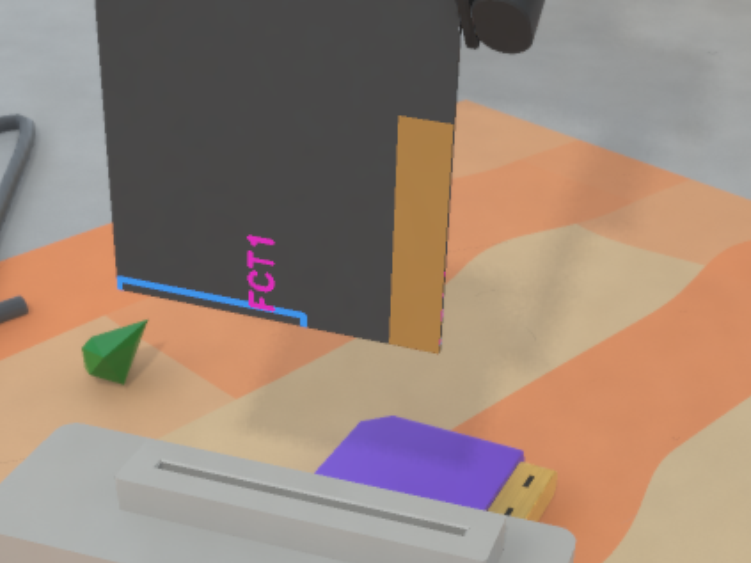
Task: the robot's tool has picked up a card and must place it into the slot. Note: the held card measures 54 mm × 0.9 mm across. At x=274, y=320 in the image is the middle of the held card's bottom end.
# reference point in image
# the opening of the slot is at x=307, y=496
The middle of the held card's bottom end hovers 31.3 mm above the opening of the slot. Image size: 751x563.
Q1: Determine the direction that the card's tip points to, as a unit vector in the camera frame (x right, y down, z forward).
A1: [-0.07, 0.86, 0.51]

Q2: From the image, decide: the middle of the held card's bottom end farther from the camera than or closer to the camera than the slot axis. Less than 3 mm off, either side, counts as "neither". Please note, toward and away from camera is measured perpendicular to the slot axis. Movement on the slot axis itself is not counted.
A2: Farther

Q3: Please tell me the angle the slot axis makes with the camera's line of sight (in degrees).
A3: 53

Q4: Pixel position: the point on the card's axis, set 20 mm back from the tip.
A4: x=273, y=198

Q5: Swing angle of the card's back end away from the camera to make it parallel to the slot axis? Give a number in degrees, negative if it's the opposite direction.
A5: -3

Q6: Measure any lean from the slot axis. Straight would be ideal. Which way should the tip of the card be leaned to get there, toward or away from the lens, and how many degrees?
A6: Away from the lens, 3°

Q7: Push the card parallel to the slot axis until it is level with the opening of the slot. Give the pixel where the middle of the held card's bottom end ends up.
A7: x=283, y=482
